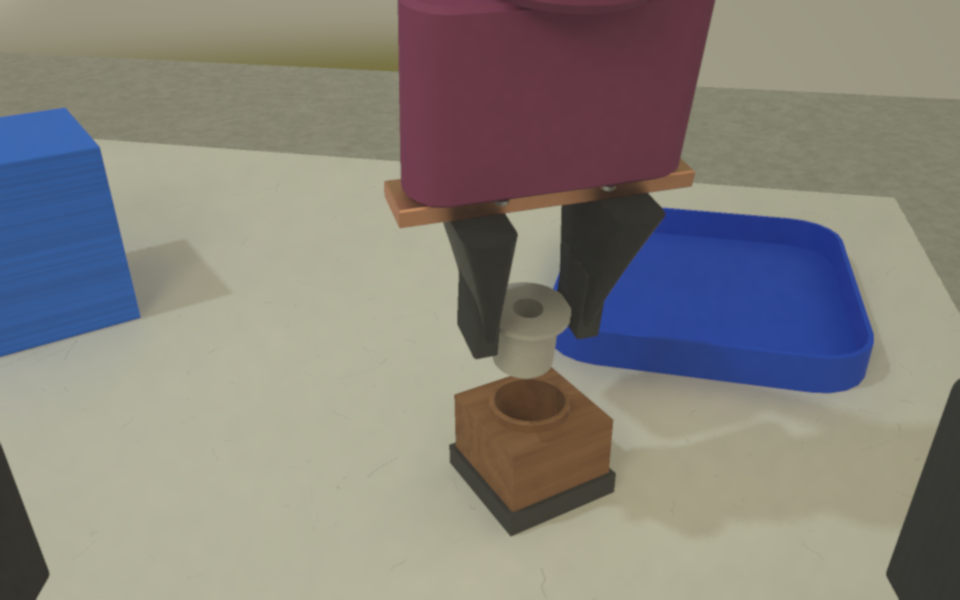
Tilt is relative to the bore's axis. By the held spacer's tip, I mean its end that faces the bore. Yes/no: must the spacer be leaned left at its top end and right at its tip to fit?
yes

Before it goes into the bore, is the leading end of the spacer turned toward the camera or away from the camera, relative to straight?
away

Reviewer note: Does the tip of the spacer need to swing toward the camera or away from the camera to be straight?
The tip needs to swing 9° toward the camera.

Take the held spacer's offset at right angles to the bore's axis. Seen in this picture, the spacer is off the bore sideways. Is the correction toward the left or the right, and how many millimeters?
Toward the right, 2.9 mm

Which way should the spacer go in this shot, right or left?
It should go right.

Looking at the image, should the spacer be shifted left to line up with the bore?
No

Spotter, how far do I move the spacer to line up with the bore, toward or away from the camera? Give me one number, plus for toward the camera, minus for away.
-7.4 mm

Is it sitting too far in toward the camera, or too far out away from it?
Too far in toward the camera
